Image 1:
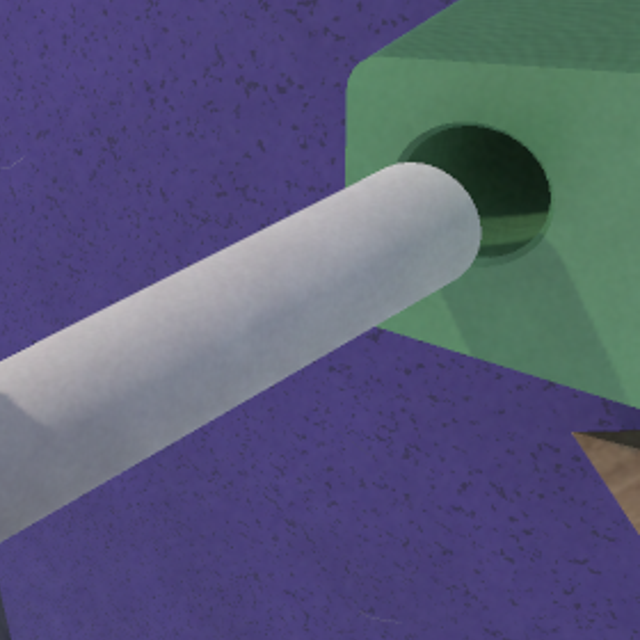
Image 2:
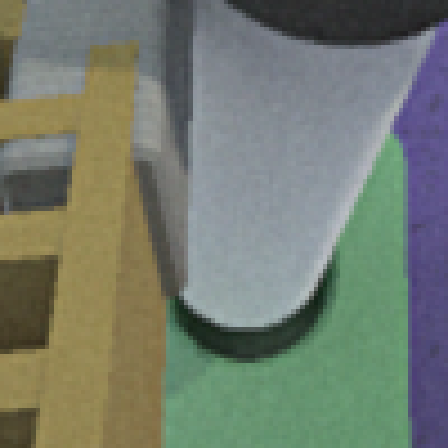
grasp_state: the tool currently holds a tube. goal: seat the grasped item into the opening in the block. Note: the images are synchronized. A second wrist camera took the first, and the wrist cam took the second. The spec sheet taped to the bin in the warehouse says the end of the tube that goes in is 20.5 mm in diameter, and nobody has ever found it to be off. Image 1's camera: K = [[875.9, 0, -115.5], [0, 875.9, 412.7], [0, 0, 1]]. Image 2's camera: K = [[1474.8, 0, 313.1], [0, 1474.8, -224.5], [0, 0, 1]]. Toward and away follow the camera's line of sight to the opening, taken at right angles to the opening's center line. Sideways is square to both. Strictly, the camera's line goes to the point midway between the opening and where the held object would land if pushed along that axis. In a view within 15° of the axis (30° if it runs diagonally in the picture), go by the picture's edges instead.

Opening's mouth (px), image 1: (467, 197)
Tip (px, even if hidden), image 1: (418, 224)
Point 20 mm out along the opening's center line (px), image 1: (388, 256)
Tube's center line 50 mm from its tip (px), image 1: (178, 353)
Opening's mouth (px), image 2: (247, 271)
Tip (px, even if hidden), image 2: (245, 246)
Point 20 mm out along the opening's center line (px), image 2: (243, 244)
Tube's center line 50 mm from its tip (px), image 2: (278, 123)
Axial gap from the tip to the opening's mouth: 10 mm
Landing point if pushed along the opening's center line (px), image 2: (247, 259)
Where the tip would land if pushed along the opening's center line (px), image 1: (457, 195)

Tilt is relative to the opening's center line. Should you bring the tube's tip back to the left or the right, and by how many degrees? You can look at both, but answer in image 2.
The right, 5°

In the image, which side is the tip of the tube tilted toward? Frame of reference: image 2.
Left

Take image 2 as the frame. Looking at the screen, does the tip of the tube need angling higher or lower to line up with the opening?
Higher

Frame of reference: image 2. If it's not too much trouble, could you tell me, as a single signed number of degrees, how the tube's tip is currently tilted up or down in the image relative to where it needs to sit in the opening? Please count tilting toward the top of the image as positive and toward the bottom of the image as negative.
-4°

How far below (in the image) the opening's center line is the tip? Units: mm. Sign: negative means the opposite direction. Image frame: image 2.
-2
